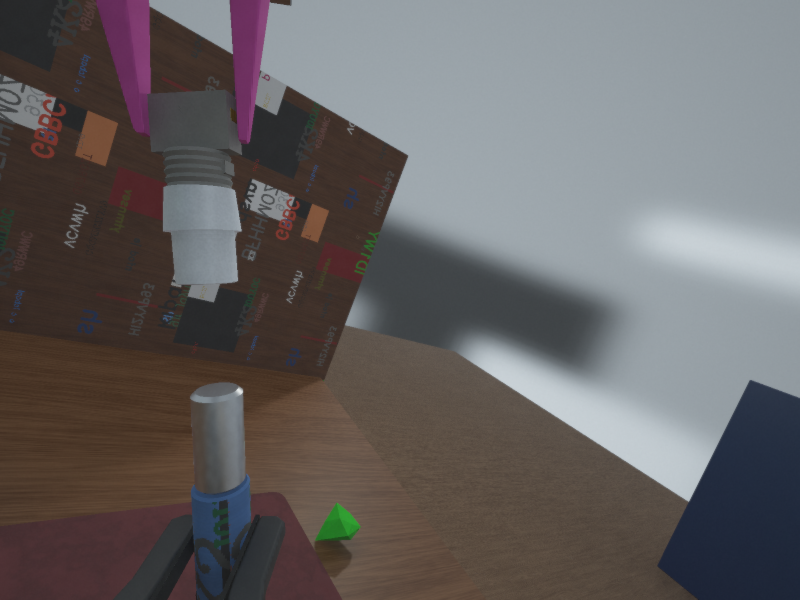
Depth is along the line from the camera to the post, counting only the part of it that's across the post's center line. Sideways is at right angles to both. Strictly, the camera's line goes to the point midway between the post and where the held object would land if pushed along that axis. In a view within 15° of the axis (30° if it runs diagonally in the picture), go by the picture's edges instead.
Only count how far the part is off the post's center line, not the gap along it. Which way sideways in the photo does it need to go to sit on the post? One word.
right
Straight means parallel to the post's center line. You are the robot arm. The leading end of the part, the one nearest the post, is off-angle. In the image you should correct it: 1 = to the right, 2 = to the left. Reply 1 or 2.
2
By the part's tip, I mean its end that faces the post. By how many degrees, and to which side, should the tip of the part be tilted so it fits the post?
2° to the left
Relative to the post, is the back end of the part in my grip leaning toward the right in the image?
No
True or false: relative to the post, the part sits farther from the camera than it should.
True
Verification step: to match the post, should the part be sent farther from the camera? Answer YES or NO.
NO
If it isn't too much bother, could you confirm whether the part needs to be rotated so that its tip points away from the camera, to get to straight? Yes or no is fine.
Yes
